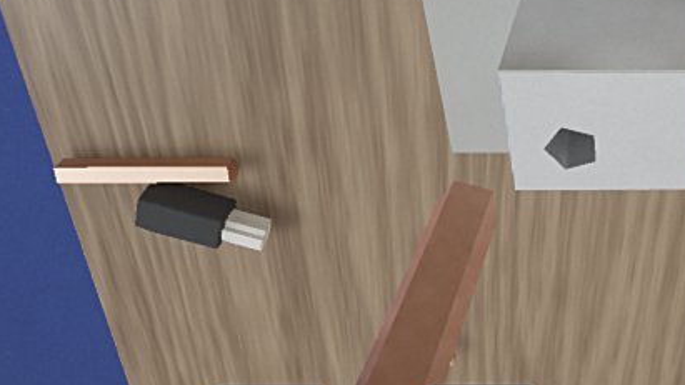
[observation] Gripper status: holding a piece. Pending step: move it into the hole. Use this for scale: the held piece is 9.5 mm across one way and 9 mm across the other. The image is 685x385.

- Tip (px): (468,206)
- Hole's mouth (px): (572,148)
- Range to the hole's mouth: 16.2 cm
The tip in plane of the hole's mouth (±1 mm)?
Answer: No
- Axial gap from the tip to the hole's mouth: 27.2 mm
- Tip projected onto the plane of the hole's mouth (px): (499,101)
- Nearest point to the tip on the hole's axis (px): (553,256)
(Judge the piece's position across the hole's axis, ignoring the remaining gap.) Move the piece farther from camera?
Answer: Yes
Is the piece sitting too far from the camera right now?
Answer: No
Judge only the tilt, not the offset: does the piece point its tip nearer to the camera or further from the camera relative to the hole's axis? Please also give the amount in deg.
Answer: Further, 7°
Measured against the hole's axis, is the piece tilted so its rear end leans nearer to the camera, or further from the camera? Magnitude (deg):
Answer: Nearer, 7°
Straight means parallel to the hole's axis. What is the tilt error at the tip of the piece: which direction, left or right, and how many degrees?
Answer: Right, 2°
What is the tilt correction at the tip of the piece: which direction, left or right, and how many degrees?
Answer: Left, 2°
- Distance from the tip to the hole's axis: 16.0 mm
